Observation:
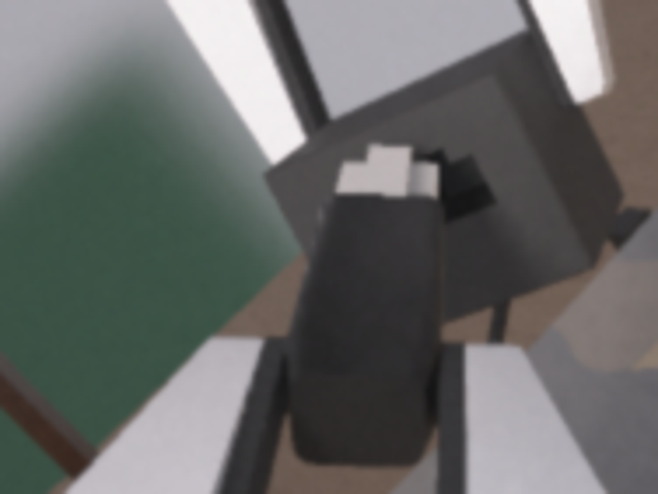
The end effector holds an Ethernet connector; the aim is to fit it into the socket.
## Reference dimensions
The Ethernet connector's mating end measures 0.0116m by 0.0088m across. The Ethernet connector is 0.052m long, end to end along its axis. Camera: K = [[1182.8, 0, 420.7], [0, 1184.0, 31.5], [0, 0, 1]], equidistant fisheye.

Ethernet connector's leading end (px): (390, 187)
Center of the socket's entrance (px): (443, 195)
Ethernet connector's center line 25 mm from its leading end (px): (377, 278)
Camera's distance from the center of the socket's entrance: 15.1 cm
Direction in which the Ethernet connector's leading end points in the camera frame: [0.03, -0.26, 0.96]
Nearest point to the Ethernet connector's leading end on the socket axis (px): (432, 209)
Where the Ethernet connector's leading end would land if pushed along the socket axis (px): (403, 173)

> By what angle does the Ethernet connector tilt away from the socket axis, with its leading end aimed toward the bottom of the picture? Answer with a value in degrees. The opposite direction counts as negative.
-3

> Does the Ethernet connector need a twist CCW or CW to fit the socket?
It needs a 29° twist CCW.

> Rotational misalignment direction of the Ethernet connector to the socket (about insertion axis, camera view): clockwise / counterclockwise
clockwise

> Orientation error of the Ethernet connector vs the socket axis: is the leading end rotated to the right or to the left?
Left

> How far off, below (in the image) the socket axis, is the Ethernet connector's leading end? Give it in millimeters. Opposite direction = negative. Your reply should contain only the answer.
-2.4
